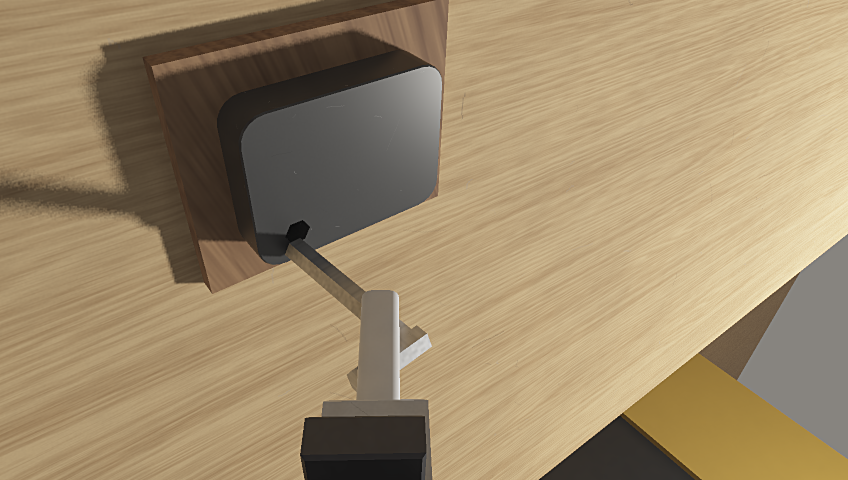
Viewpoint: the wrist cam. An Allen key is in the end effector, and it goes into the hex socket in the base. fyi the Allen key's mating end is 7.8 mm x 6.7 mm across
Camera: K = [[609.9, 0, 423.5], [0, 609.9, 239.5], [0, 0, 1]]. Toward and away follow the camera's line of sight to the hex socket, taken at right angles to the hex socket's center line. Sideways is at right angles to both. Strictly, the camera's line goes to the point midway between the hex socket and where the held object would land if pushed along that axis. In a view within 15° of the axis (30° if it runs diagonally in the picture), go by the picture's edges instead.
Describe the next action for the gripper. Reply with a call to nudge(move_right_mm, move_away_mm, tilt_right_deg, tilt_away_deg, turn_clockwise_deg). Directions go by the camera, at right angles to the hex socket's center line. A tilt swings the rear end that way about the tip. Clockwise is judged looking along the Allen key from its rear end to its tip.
nudge(4.0, -2.9, -5, -3, 0)
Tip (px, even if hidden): (294, 248)
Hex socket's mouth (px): (297, 232)
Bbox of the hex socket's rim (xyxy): [285, 220, 309, 243]
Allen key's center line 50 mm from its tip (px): (407, 342)
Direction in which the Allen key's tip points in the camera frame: [-0.70, -0.48, 0.53]
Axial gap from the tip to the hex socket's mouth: 1.4 mm
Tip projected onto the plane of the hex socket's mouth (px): (292, 245)
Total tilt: 6°
